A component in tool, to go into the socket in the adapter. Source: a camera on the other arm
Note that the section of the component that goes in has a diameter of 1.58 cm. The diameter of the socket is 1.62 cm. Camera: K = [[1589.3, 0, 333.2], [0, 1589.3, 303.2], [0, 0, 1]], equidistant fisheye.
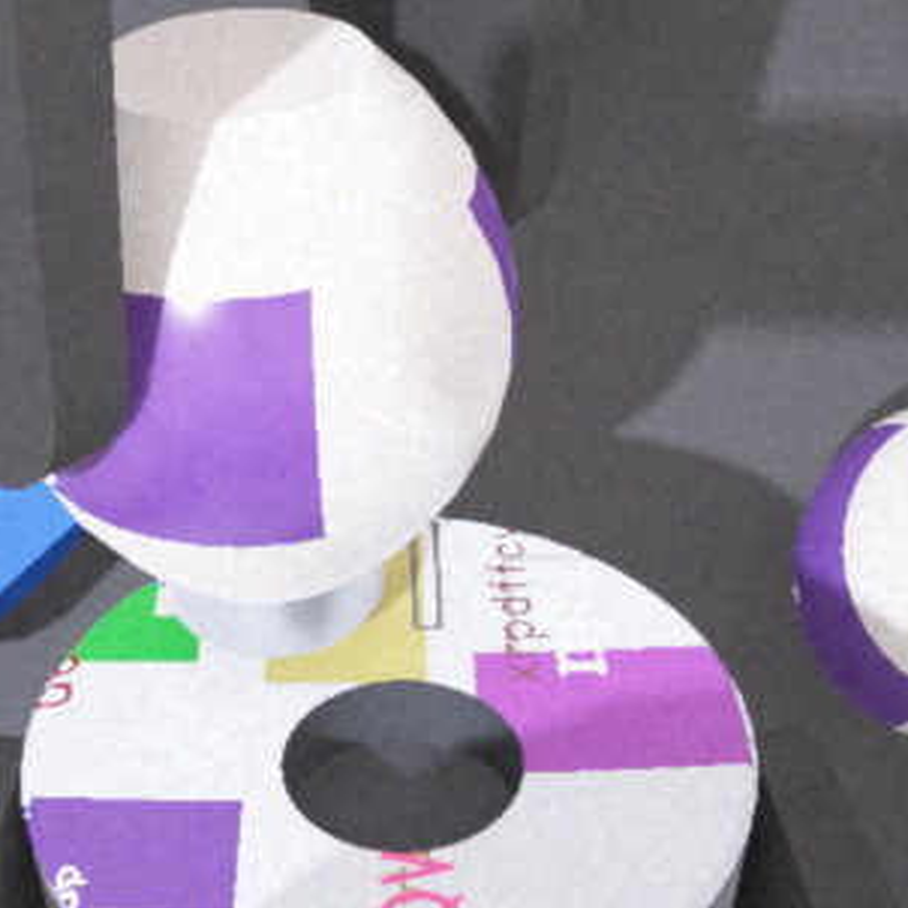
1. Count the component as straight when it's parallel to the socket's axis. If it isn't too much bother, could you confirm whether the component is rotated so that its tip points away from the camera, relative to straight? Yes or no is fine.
Yes

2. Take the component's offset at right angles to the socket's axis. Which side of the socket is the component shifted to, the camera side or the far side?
The far side, 16 mm.

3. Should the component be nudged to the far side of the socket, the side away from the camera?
No

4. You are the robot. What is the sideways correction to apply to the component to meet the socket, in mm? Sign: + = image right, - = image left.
+8 mm

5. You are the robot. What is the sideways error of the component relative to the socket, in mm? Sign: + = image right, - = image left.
-8 mm

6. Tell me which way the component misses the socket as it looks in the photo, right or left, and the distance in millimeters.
Left, 8 millimeters
